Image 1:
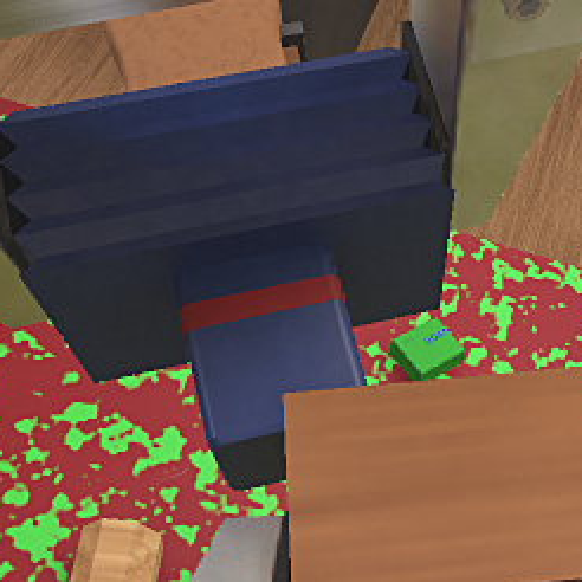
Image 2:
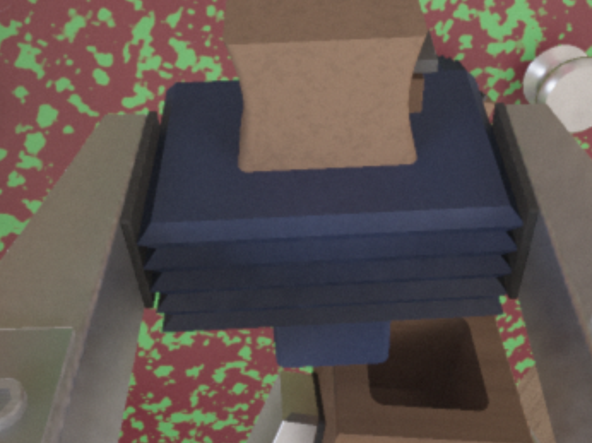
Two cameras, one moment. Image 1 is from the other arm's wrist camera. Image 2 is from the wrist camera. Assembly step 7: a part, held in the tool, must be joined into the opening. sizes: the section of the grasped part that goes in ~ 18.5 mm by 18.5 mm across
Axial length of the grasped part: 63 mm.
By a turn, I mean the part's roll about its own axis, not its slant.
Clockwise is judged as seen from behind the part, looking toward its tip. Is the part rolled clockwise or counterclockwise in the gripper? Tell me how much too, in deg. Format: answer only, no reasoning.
counterclockwise, 2°
